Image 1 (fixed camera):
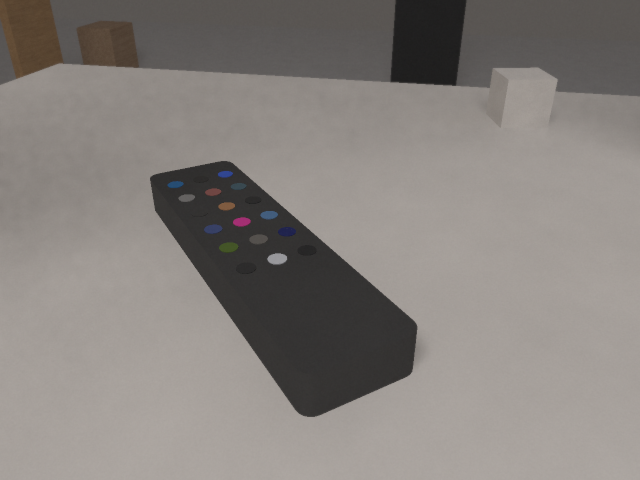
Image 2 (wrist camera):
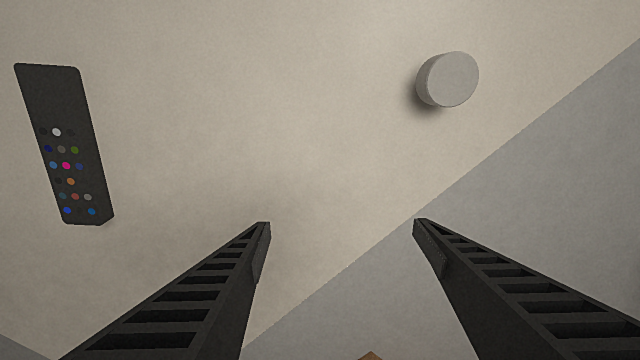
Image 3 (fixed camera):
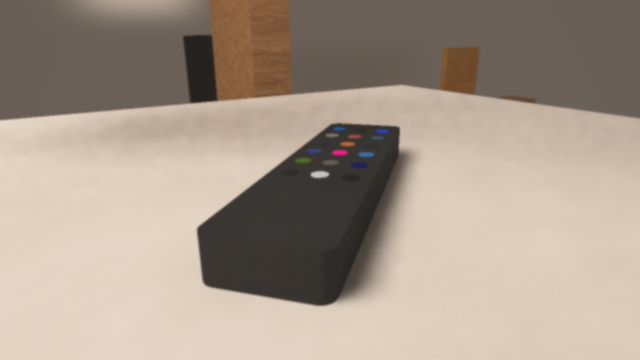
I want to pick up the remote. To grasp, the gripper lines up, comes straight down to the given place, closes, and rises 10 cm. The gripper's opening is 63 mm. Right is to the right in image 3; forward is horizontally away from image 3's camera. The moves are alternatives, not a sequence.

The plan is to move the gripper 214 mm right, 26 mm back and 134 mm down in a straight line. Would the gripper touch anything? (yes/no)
no

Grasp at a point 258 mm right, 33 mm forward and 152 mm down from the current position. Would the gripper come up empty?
Yes

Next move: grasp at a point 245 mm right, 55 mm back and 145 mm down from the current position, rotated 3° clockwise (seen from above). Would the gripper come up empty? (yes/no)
no

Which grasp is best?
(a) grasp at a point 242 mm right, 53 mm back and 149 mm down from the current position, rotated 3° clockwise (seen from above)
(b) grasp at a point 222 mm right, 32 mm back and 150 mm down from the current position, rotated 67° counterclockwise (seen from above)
(a)

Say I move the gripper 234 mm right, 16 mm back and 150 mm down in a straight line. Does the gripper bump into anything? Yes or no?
Yes

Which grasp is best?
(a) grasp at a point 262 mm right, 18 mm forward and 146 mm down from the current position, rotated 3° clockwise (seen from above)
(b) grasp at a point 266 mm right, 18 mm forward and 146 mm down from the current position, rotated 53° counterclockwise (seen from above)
(a)

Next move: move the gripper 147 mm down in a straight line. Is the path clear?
Yes.

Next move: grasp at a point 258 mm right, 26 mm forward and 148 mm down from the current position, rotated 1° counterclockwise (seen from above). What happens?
It slips out as the fingers close.

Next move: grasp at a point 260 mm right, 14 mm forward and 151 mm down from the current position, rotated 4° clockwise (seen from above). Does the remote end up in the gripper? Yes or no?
Yes

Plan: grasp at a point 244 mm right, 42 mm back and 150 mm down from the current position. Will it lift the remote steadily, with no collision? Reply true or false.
true

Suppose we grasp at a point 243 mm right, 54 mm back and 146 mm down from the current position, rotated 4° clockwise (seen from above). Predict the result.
It's held firmly, and lifts cleanly.
